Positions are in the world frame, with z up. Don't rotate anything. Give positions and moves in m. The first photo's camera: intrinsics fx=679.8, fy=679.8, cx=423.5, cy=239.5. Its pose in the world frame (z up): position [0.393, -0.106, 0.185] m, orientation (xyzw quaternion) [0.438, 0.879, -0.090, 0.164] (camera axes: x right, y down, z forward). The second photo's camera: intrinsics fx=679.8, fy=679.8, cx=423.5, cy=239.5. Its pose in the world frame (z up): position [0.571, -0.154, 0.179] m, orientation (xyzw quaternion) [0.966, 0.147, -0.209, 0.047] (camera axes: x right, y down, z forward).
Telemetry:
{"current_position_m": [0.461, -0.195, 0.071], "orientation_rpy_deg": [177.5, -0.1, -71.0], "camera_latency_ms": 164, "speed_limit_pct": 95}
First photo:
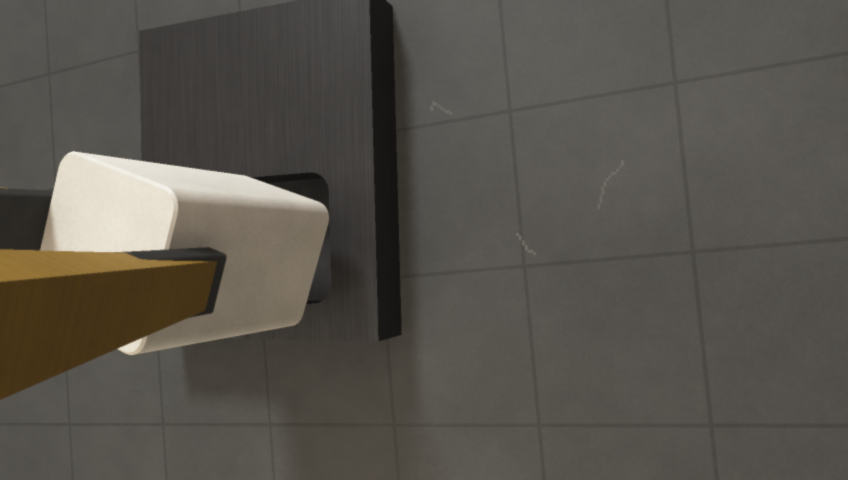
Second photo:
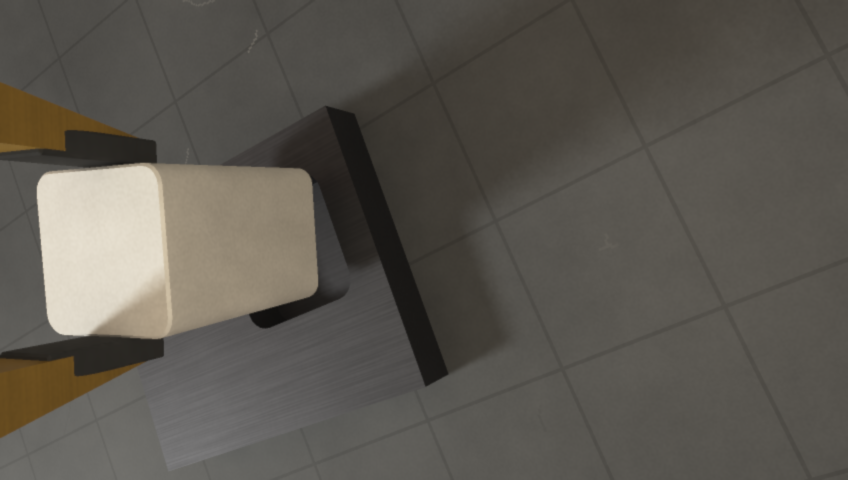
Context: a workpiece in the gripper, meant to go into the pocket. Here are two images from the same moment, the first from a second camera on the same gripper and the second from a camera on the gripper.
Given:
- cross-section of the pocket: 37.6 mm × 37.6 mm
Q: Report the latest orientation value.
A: [177.5, -0.1, -71.0]

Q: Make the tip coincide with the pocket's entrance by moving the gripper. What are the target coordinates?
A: [0.462, -0.201, 0.060]
